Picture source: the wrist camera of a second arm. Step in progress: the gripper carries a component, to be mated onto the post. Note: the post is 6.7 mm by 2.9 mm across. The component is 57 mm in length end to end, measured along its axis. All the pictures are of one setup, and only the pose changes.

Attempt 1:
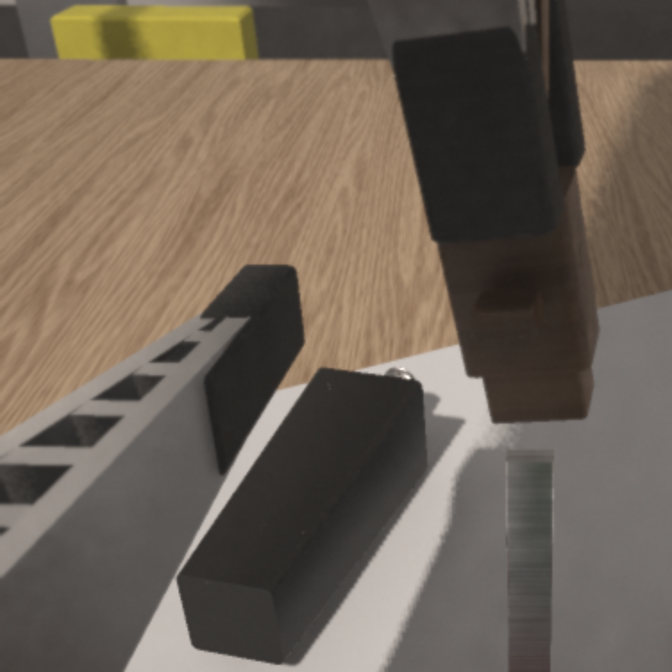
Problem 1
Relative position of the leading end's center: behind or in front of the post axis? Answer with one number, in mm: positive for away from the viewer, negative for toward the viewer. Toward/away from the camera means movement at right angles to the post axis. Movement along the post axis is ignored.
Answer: 1.9
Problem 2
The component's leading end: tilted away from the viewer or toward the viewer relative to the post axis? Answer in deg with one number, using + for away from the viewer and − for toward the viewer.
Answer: -2
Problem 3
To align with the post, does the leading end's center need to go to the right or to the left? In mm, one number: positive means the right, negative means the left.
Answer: -1.9
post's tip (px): [530, 455]
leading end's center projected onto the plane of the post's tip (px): [543, 448]

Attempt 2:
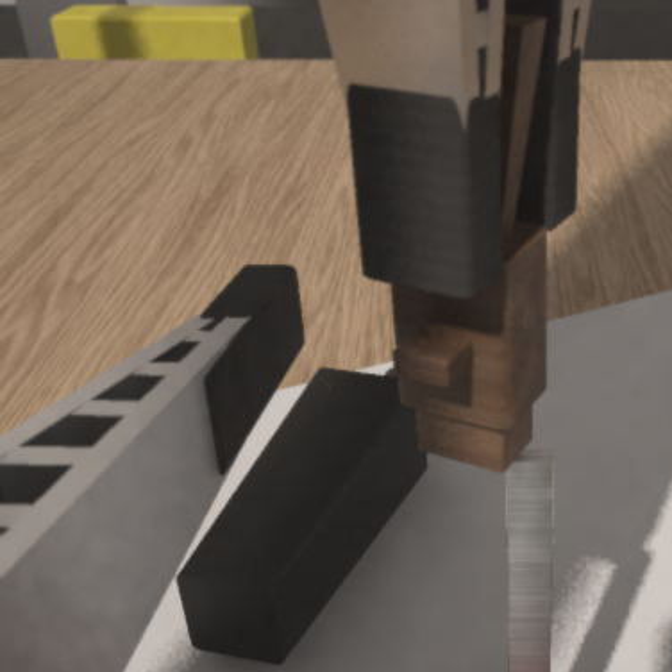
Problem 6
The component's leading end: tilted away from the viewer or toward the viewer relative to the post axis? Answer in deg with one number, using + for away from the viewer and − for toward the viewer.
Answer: 0
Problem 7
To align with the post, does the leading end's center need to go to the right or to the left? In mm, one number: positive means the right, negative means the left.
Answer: 7.4
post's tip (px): [530, 455]
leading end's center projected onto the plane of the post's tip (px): [476, 455]

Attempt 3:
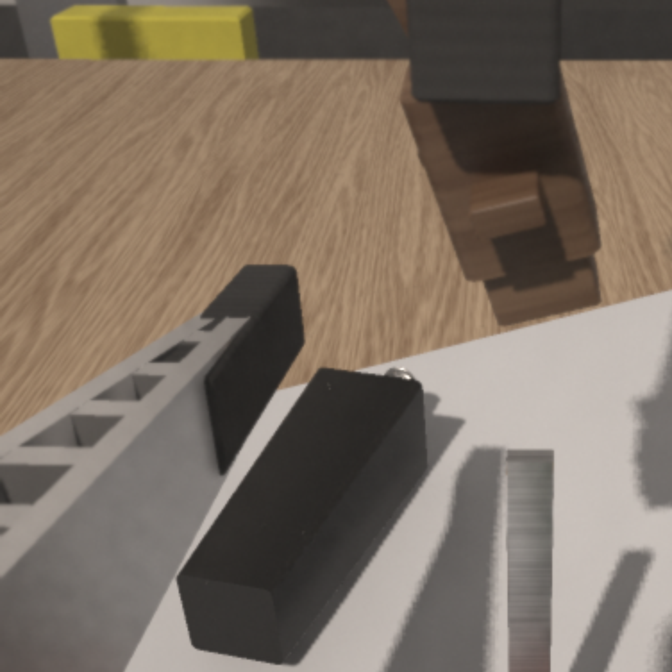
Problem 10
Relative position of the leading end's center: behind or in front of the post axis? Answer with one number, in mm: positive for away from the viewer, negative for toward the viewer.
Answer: 0.2
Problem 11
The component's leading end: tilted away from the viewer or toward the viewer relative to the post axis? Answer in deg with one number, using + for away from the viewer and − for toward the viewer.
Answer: 8
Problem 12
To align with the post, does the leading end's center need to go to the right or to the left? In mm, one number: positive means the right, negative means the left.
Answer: -2.3
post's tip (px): [530, 455]
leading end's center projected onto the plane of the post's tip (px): [546, 454]

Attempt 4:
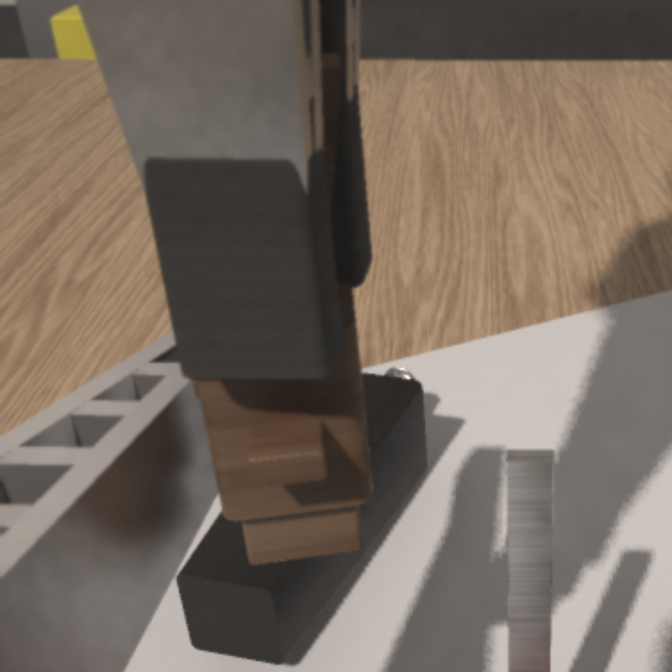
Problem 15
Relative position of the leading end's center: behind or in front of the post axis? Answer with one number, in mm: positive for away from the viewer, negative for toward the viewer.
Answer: -12.8
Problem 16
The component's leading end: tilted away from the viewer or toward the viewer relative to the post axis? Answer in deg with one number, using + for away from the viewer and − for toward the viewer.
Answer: 0
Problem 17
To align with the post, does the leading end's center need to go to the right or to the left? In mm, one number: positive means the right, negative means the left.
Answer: 29.4
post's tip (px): [530, 455]
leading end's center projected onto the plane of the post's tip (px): [306, 534]

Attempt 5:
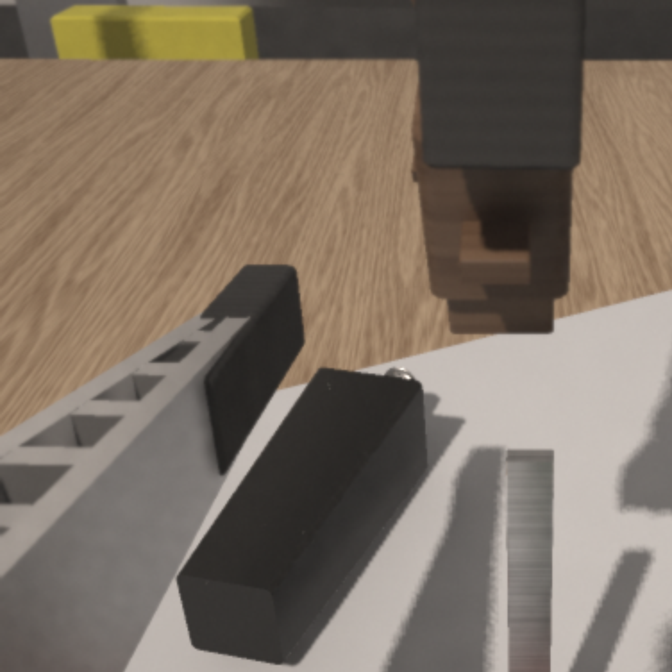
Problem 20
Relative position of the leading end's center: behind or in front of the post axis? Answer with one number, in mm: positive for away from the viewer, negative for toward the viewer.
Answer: 2.3
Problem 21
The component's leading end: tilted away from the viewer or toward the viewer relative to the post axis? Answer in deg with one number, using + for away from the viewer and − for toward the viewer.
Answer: 19
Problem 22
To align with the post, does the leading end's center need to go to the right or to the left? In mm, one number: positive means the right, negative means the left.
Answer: 3.6
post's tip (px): [530, 455]
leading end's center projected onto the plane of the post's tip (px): [504, 446]

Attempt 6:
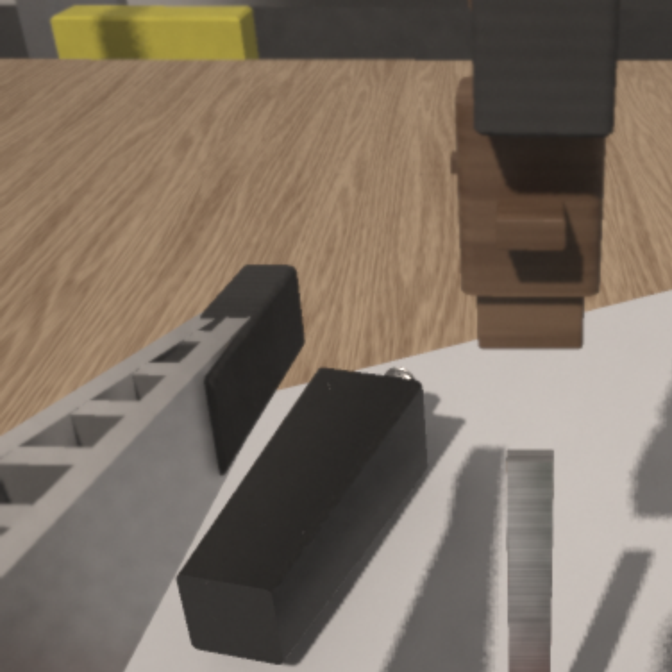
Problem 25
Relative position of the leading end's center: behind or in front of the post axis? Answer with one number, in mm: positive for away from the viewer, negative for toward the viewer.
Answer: 0.0
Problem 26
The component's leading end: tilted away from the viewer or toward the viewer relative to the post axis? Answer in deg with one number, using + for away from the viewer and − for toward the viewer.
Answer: 0
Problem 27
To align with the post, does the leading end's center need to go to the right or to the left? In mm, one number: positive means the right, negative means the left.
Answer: 0.0
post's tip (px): [530, 455]
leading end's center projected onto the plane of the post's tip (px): [530, 455]

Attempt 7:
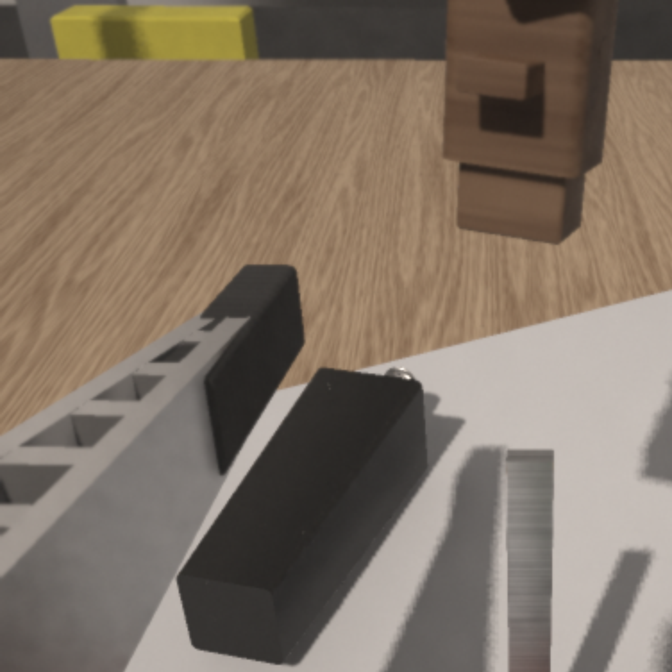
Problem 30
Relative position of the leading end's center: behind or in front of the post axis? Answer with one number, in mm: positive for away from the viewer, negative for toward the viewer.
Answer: 0.1
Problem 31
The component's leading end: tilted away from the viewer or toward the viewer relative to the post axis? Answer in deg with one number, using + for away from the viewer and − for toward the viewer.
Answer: -7
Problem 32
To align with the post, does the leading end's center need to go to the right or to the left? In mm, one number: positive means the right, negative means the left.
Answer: 1.4
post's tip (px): [530, 455]
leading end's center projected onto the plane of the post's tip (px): [520, 455]

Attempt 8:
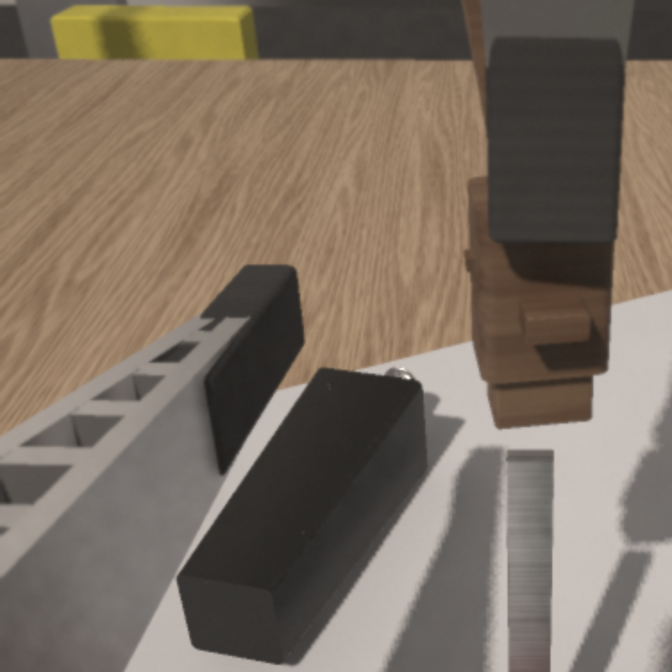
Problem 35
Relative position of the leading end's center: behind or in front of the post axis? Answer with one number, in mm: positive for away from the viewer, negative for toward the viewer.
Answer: 1.9
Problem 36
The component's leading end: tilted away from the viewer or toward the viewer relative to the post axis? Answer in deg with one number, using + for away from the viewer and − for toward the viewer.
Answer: 0
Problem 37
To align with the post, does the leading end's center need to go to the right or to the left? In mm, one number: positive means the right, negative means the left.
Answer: -1.1
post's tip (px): [530, 455]
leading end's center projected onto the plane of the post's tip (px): [538, 448]
